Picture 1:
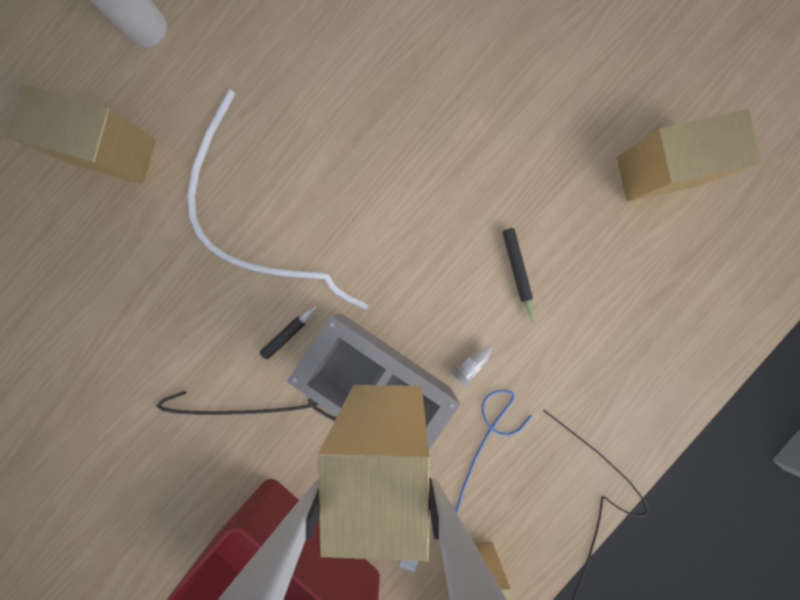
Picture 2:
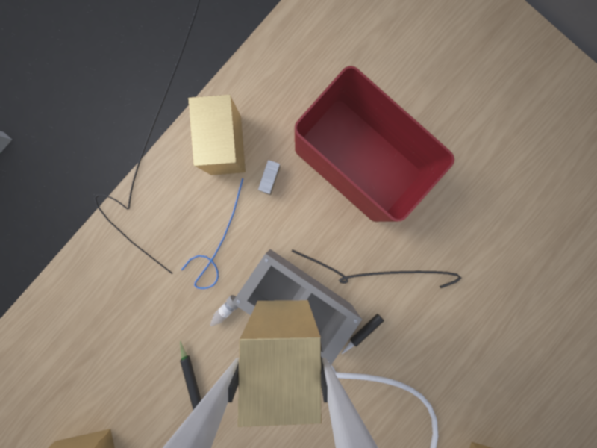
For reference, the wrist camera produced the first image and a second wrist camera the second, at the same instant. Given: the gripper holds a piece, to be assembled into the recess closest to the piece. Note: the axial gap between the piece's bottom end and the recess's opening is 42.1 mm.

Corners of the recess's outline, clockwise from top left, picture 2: [271, 265], [306, 289], [282, 325], [246, 300]
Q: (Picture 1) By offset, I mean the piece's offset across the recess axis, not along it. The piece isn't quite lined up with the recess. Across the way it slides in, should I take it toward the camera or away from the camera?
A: away
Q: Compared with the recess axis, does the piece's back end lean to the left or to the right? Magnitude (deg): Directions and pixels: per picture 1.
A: 2.4° left
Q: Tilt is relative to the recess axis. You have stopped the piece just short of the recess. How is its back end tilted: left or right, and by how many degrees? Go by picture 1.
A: Left, 2.4°
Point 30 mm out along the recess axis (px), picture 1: [401, 430]
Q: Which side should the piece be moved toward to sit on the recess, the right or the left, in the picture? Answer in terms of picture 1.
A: right
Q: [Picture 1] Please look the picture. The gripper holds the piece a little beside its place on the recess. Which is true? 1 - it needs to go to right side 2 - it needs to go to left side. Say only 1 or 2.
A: 1
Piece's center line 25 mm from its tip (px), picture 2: [282, 338]
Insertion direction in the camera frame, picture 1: [0.00, 0.00, 1.00]
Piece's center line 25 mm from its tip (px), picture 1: [384, 438]
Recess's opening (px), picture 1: [400, 414]
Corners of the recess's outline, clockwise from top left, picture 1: [392, 373], [440, 406], [408, 454], [360, 421]
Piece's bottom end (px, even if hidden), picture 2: [282, 326]
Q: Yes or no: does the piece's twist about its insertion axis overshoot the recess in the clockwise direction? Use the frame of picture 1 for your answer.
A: No
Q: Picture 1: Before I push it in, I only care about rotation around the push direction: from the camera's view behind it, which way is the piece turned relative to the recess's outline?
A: Counterclockwise
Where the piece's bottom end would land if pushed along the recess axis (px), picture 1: [389, 396]
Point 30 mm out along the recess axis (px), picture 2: [273, 305]
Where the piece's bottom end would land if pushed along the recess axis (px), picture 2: [285, 308]
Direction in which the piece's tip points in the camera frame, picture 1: [0.04, -0.08, 1.00]
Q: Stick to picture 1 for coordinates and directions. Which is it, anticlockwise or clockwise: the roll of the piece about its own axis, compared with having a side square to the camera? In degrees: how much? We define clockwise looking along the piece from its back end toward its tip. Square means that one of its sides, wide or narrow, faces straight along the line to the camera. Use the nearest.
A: 8.8° anticlockwise
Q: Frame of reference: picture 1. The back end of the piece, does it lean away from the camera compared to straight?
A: Yes
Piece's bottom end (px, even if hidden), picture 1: [387, 418]
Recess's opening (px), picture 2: [276, 295]
